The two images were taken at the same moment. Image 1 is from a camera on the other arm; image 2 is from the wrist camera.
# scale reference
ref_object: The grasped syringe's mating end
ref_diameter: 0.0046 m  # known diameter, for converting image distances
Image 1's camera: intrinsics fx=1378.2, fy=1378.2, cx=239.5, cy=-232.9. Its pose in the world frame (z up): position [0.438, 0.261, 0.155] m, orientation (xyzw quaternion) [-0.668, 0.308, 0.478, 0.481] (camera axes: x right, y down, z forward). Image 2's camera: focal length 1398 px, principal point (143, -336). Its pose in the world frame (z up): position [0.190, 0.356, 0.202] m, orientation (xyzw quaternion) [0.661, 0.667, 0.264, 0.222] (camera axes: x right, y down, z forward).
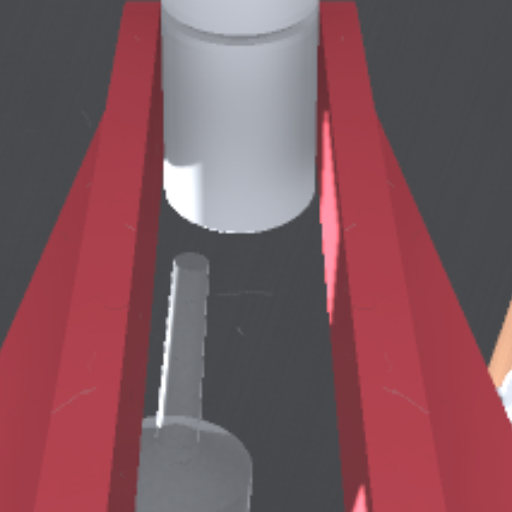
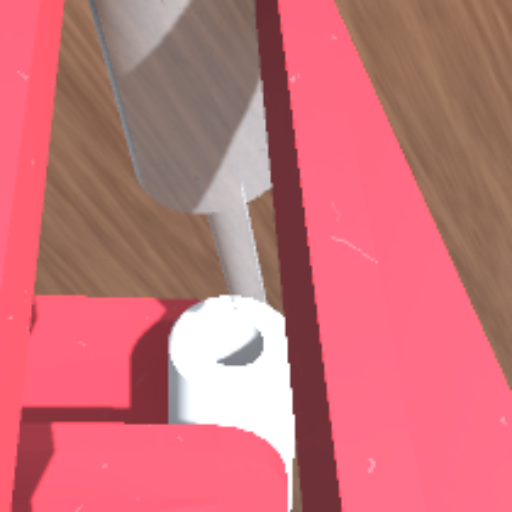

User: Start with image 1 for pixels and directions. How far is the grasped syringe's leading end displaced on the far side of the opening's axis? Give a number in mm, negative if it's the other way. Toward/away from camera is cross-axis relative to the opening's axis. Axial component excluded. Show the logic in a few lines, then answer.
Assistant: Image 1: tip at (191, 261), opening at (239, 186)
Image 2: tip at (250, 306), opening at (233, 342)
Let g be the gap along the axis, d the offset away from image 1's camera, and s the offset to the right in image 1
s ≈ -5.0 mm
In image 1 it looks 7.4 mm out along the axis: 0.8 g - 0.6 d - 0.01 s = 7.4
In image 2 it looks 1.7 mm across the axis (right is positive): 1.0 d - 0.07 s = 1.7
Solving: g = 10.2 mm, d = 1.3 mm
Answer: 1.3
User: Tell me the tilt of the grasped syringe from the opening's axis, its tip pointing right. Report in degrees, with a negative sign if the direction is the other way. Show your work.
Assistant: Tip at (191, 261)
20 mm back along its center line: (177, 439)
If it were straight, that would be at (193, 412)
The difference has a component of 16.1 px left
At about 9.36 px/mm, that's 16.1 / 9.36 = 1.7 mm
Its tail end leans asin(1.7 / 20) = 5° that way, so its tip points right
Answer: 5
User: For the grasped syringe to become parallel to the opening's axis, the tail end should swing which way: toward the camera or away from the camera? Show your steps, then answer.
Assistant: Tip at (191, 261)
20 mm back along its center line: (177, 439)
If it were straight, that would be at (193, 412)
The difference has a component of 30.0 px toward the camera
At about 7.39 px/mm, that's 30.0 / 7.39 = 4.1 mm
Its tail end leans asin(4.1 / 20) = 12° that way, so its tip points away from the camera
Answer: Away
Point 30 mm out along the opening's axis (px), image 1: (240, 420)
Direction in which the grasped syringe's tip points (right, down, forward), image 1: [0.08, -0.99, -0.14]
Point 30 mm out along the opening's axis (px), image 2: (239, 127)
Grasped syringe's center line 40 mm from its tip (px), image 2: (180, 19)
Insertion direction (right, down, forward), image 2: [0.00, 0.94, 0.33]
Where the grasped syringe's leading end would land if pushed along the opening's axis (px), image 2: (248, 377)
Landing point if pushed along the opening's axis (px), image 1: (190, 178)
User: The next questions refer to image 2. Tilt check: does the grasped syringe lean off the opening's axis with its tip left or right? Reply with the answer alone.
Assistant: Right
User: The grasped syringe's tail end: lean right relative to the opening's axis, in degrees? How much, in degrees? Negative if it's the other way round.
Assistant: -11
